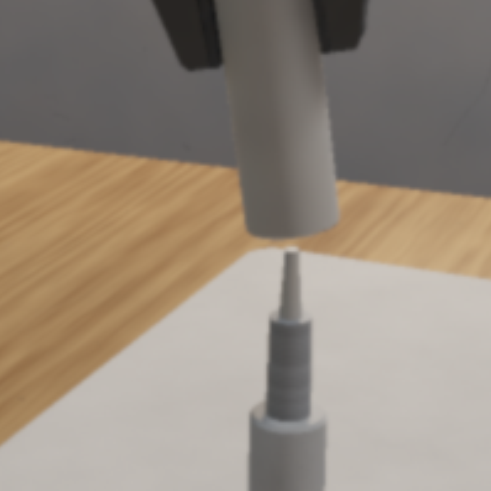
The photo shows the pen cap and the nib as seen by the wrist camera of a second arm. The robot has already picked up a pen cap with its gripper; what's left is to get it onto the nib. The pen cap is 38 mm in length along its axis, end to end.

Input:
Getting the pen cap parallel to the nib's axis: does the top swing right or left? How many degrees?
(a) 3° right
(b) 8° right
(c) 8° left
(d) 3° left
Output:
b
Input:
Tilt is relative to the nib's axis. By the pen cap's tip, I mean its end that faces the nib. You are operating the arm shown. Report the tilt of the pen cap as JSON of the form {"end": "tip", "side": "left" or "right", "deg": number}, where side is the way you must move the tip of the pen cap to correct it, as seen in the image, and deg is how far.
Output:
{"end": "tip", "side": "left", "deg": 8}
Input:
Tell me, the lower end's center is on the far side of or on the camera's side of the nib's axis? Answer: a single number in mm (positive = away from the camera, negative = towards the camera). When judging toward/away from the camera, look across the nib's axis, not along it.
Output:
-32
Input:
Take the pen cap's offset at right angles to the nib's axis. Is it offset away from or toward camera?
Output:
Toward
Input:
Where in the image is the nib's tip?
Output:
(291, 249)
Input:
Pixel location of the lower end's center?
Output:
(292, 225)
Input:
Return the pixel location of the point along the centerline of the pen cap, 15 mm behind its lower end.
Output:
(277, 104)
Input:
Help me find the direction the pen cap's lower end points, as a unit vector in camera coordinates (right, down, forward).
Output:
[0.14, 0.94, 0.32]
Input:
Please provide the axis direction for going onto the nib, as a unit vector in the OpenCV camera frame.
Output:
[0.01, 0.94, 0.35]
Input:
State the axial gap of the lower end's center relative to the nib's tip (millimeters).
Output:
14
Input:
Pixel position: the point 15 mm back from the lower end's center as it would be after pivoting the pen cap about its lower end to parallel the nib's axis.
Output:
(295, 103)
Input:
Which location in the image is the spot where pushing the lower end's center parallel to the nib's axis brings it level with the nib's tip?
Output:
(290, 335)
